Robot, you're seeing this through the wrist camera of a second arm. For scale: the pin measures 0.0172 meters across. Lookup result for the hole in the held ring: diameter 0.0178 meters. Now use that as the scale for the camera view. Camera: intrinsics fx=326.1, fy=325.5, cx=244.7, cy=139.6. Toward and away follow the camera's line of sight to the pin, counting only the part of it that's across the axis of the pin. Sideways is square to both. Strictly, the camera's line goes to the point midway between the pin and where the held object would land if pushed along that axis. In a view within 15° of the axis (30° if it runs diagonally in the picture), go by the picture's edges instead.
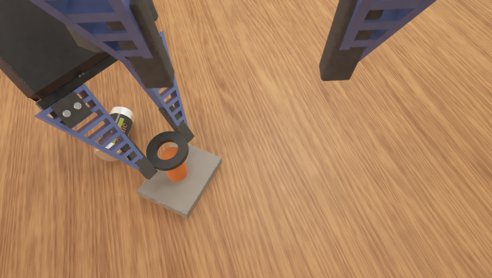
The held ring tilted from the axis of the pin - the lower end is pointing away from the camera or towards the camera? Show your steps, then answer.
If it were straight, the held ring would be seen about 36° from end-on
It's seen about 32° from end-on
Its top leans 36 - 32 = 4° towards the camera, so its lower end points away from the camera
=> away
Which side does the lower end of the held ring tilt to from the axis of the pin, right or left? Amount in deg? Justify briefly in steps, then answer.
Lower end at (168, 151)
10 mm back along its center line: (164, 146)
If it were straight, that would be at (166, 144)
The difference has a component of 1.9 px left
At about 1.34 px/mm, that's 1.9 / 1.34 = 1.4 mm
Its top leans asin(1.4 / 10) = 8° that way, so its lower end points right
=> 8 degrees right
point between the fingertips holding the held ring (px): (171, 156)
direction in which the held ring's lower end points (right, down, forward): [0.09, 0.47, 0.88]
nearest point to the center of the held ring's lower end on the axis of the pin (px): (170, 152)
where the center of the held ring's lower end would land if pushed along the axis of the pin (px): (169, 155)
